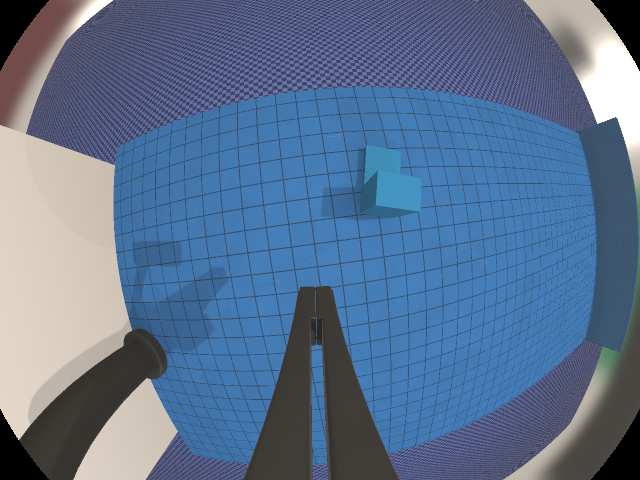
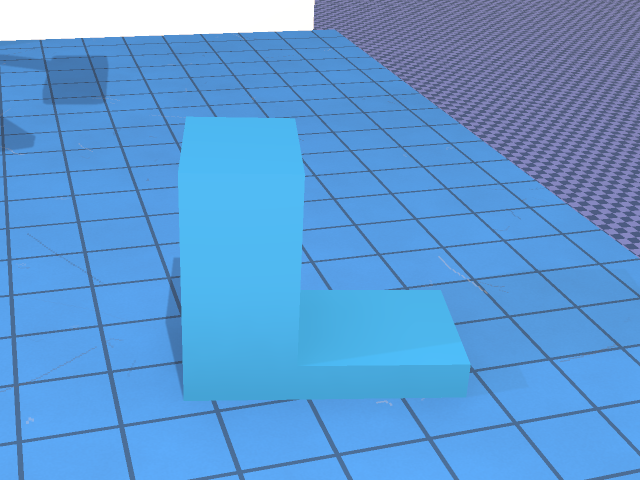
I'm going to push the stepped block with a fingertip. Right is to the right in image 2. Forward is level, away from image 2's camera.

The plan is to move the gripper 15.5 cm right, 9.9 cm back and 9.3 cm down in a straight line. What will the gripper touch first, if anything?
Nothing
